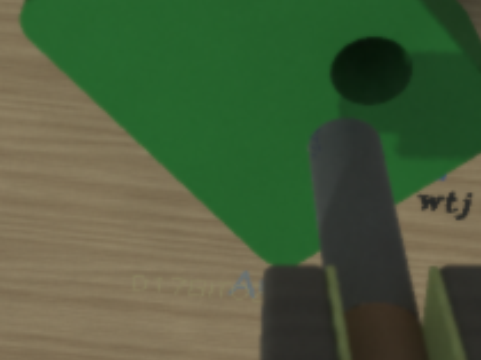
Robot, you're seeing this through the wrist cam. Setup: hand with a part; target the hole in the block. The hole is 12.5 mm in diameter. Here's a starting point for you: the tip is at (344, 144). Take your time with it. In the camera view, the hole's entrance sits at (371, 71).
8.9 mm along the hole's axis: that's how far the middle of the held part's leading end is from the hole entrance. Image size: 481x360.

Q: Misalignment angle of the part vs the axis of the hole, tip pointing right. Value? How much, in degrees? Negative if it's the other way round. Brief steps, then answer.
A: Tip at (344, 144)
30 mm back along its center line: (376, 331)
If it were straight, that would be at (384, 326)
The difference has a component of 9.5 px left
At about 8.73 px/mm, that's 9.5 / 8.73 = 1.1 mm
Its rear end leans asin(1.1 / 30) = 2° that way, so its tip points right
Answer: 2
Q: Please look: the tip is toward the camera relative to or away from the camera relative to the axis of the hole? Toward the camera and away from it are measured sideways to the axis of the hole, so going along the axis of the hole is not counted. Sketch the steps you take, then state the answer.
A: Tip at (344, 144), hole at (371, 71)
Gap along the axis ≈ 8.9 mm
Pushed straight in, it lands at (335, 104)
Its miss has a component of 24.1 px away from the camera
Scale that way ≈ 5.39 px/mm
Offset = 24.1 / 5.39 = 4.5 mm
Answer: away
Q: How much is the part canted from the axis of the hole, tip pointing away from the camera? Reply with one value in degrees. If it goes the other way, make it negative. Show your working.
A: If it were straight, the part would be seen about 42° from end-on
It's seen about 43° from end-on
Its rear end leans 43 - 42 = 1° away from the camera, so its tip points toward the camera
Answer: -1
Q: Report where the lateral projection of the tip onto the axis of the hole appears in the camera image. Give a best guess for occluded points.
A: (382, 110)
